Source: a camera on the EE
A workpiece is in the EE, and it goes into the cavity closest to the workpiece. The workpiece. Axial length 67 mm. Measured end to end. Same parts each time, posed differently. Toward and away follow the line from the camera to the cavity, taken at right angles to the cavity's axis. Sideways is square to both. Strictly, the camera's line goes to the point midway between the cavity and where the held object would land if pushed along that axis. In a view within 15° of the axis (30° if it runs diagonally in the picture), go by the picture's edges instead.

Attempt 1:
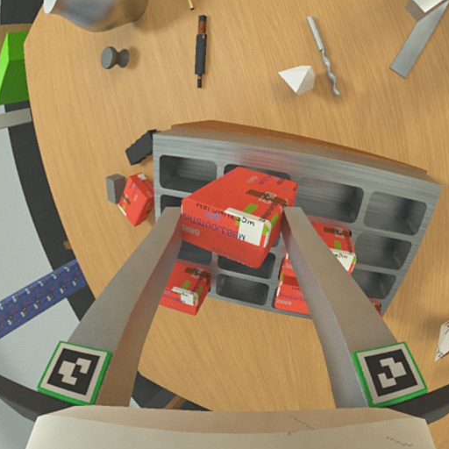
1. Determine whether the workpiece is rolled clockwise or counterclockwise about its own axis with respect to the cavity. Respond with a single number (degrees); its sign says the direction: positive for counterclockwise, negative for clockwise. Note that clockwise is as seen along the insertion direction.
-2.9

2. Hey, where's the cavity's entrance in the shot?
(255, 186)

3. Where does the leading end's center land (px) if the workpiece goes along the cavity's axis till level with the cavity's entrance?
(264, 187)

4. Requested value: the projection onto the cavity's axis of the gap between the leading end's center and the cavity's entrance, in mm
6 mm

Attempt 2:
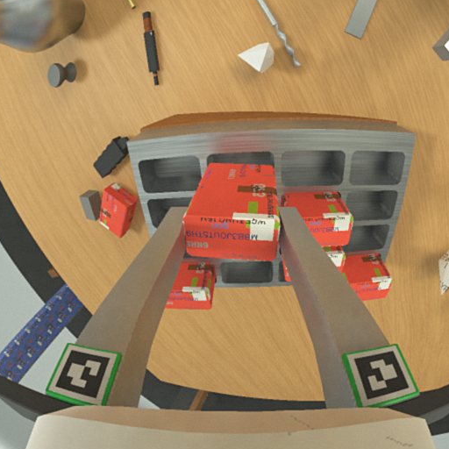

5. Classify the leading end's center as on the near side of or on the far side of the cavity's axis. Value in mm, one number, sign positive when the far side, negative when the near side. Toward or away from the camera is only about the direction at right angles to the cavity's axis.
3

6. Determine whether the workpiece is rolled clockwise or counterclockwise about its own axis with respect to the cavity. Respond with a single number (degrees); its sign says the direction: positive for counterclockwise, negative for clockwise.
-4.2

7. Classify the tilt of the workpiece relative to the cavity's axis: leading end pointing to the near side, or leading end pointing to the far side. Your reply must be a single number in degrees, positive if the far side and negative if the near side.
-1.7

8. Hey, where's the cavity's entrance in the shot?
(240, 171)

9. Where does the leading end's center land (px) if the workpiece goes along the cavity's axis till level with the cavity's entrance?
(240, 174)

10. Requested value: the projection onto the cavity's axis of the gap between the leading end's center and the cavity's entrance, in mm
11 mm

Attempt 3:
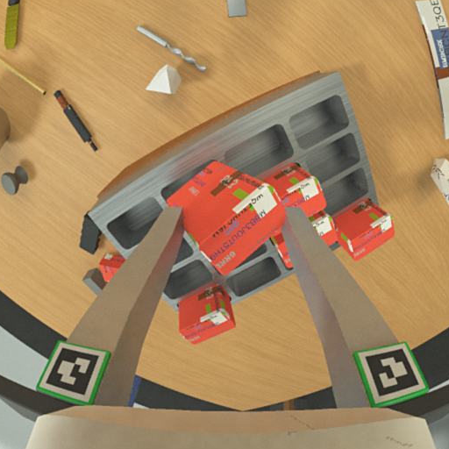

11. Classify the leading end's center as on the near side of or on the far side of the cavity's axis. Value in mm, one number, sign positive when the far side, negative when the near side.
-1

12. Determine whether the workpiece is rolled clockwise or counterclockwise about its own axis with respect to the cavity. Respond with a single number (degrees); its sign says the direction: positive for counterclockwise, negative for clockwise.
4.0

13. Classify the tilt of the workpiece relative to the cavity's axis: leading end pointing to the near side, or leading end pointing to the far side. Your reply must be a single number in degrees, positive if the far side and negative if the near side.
1.7

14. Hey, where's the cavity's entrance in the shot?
(196, 189)

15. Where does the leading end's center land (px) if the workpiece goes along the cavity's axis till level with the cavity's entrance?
(199, 187)

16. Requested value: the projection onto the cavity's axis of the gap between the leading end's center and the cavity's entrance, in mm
11 mm

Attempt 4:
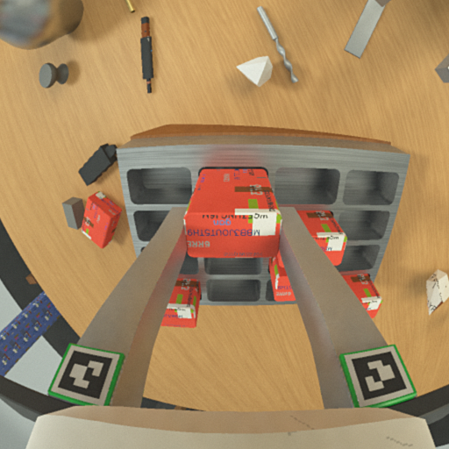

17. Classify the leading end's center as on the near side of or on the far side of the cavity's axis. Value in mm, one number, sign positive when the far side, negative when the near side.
0

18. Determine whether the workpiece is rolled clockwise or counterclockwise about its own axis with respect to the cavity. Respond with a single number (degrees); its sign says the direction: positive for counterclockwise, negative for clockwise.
0.0

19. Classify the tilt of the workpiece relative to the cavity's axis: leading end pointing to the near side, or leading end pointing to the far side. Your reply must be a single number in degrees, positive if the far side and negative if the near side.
0.0

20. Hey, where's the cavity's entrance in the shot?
(233, 185)

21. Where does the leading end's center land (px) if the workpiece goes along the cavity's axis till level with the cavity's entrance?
(233, 185)

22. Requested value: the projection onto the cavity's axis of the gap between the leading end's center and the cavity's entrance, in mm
0 mm

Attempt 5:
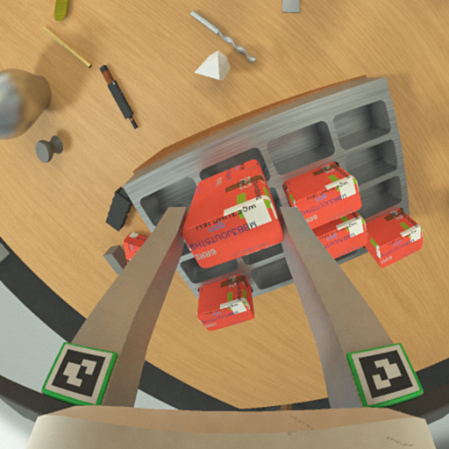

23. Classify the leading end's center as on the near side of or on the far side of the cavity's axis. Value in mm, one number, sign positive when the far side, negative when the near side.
4

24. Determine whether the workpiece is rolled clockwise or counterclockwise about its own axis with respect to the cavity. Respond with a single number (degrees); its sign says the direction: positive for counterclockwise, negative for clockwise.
-0.2

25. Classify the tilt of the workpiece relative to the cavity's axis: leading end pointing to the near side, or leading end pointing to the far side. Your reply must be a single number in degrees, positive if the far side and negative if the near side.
-0.6

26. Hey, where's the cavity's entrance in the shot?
(235, 175)

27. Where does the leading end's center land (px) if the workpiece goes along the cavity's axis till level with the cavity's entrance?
(232, 180)

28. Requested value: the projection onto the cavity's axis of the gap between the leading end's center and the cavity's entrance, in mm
12 mm

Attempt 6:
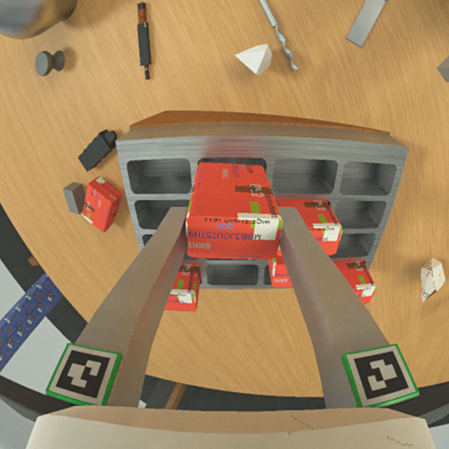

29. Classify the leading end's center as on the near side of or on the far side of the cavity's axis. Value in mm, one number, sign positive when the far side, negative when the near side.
1

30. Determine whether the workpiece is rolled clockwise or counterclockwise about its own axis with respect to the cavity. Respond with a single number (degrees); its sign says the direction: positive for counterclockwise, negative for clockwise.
-4.4

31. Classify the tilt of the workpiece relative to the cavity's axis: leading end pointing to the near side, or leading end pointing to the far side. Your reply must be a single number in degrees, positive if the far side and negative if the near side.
0.3

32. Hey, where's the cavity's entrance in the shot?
(231, 176)

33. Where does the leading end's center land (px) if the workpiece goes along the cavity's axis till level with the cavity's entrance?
(230, 176)

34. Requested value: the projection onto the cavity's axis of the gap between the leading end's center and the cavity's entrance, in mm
6 mm

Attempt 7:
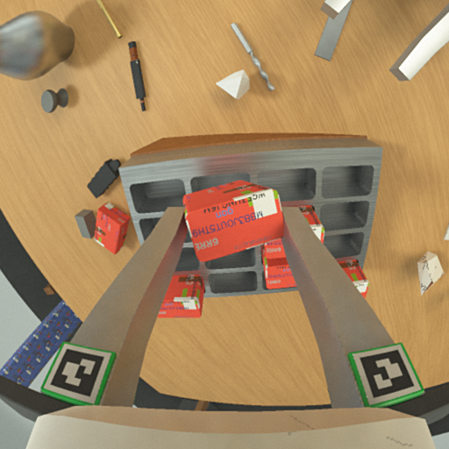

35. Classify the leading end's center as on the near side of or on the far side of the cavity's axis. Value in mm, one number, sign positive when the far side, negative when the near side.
-1

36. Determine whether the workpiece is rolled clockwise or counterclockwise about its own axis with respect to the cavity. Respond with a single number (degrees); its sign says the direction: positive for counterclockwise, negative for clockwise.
6.6

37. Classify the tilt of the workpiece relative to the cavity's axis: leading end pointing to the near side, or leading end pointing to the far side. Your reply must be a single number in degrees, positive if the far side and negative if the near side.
18.3

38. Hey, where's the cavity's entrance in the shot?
(221, 191)

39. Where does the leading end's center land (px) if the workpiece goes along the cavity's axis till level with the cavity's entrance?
(219, 189)

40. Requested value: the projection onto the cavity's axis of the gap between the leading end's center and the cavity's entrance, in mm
27 mm

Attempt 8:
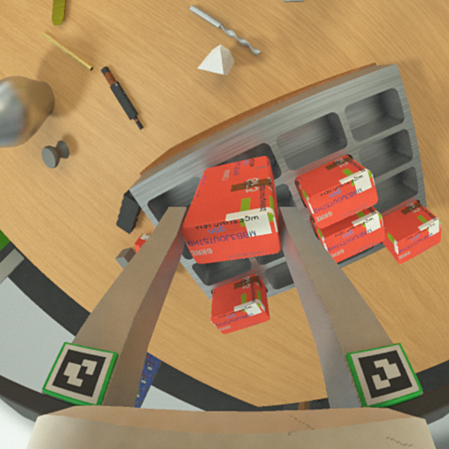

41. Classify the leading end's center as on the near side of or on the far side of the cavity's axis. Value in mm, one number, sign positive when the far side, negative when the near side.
2

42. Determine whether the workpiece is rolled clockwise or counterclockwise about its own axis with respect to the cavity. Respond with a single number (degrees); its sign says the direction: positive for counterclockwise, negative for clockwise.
-11.9

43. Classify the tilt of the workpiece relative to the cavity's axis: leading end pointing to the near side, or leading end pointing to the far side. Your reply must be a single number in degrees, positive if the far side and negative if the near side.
-6.9

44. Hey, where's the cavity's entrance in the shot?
(244, 173)

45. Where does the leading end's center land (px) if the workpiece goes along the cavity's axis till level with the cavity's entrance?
(239, 175)

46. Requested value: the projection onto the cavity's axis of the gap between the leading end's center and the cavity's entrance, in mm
5 mm
